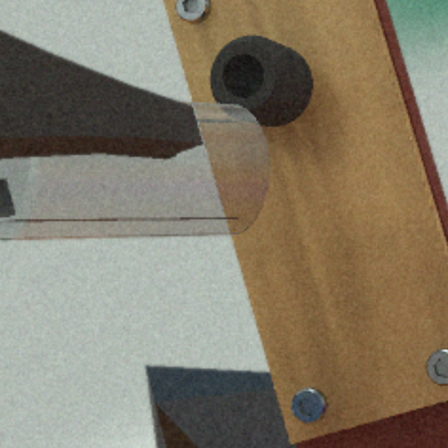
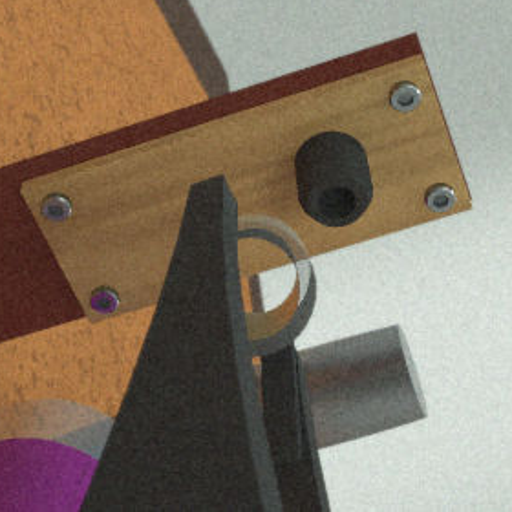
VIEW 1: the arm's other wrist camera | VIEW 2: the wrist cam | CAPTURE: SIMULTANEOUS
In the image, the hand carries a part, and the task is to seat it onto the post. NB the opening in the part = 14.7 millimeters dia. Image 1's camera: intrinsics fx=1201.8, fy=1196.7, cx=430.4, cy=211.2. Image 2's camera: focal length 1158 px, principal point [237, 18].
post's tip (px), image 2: [336, 202]
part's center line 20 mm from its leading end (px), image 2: [252, 280]
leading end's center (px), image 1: [232, 170]
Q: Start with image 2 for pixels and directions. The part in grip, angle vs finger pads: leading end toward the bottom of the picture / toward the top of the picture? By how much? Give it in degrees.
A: 27.4° down
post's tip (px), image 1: [243, 76]
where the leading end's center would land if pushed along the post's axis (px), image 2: [253, 223]
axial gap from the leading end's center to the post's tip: 14.0 mm
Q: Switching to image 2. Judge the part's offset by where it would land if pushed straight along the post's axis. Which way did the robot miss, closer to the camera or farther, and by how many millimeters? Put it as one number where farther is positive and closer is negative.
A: +3.1 mm
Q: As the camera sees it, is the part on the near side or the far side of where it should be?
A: the far side
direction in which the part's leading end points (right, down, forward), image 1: [0.72, -0.01, 0.69]
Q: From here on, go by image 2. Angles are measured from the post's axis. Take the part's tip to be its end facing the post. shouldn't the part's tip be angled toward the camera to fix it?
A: yes
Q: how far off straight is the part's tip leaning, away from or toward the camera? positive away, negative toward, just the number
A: +33.2°
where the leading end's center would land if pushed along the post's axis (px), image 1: [265, 173]
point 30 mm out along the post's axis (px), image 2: [353, 308]
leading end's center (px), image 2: [254, 270]
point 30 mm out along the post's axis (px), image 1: [160, 49]
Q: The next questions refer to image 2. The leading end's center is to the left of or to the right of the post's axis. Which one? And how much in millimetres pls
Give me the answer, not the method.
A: 15.9 mm left
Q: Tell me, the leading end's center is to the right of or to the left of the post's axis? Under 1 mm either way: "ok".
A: left
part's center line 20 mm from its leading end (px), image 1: [109, 167]
